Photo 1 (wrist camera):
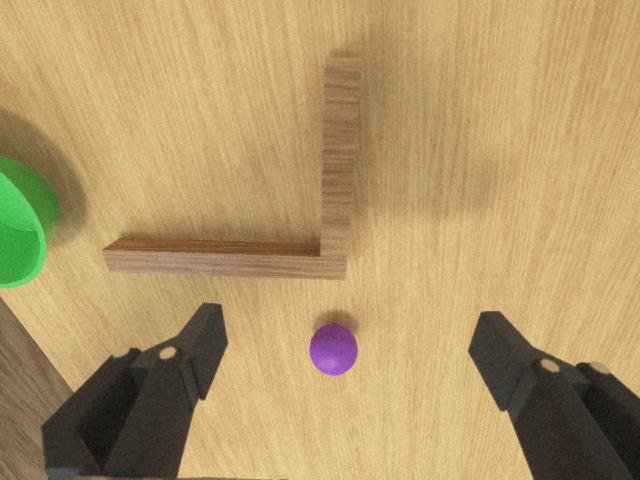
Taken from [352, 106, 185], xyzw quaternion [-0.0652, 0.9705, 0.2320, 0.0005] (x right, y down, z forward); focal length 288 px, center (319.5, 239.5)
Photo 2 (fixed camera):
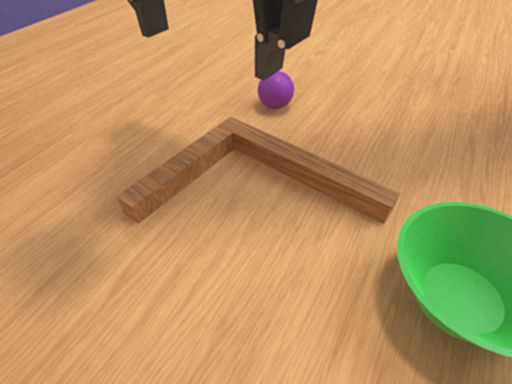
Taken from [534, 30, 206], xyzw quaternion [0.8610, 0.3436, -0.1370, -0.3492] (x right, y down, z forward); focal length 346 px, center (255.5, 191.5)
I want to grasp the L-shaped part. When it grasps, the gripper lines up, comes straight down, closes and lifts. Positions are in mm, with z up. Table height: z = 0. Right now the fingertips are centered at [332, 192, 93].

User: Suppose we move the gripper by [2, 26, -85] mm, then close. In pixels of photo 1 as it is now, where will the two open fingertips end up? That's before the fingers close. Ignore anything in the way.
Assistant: [260, 267] and [404, 271]

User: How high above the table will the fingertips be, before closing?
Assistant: 7 mm

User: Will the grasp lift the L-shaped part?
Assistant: No.

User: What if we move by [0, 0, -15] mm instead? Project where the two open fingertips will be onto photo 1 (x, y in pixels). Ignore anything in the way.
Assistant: [235, 301] and [458, 307]

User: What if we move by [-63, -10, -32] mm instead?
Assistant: [367, 279] and [574, 284]

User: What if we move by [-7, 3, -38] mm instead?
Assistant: [260, 280] and [452, 286]

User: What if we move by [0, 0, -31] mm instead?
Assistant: [244, 281] and [446, 286]

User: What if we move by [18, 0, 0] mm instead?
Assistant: [182, 318] and [430, 326]

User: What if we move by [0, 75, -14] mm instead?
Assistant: [235, 403] and [415, 410]

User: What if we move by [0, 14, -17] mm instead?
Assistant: [236, 320] and [448, 327]

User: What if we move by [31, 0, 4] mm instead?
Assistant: [148, 321] and [403, 329]
